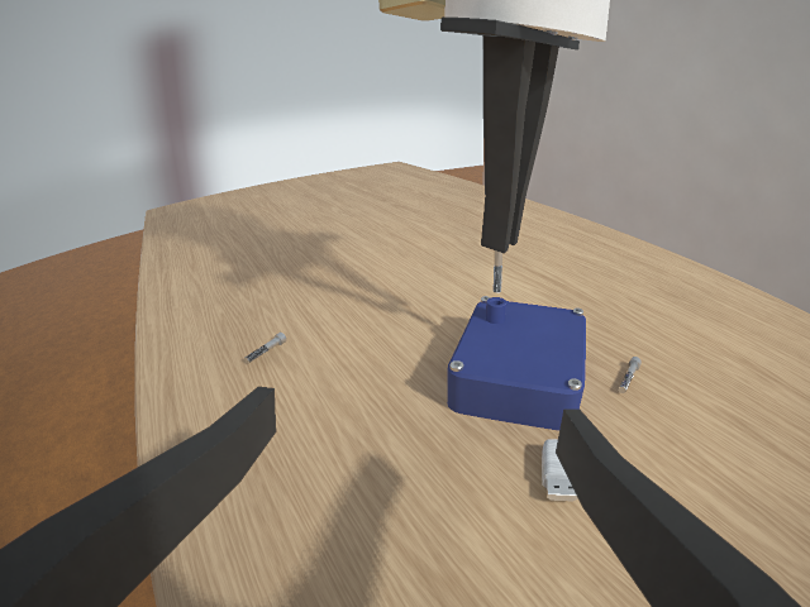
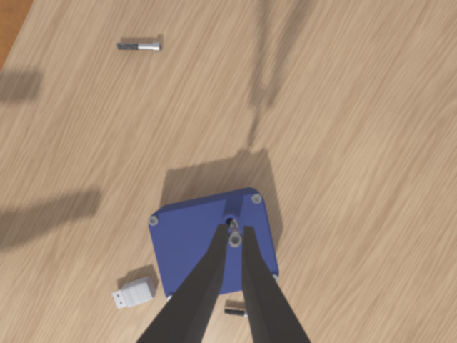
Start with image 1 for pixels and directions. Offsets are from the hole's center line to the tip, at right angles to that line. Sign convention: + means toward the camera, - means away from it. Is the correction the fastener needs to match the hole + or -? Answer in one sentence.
The correction is +.

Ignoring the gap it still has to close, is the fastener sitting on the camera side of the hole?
No

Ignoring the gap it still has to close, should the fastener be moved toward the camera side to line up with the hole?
Yes
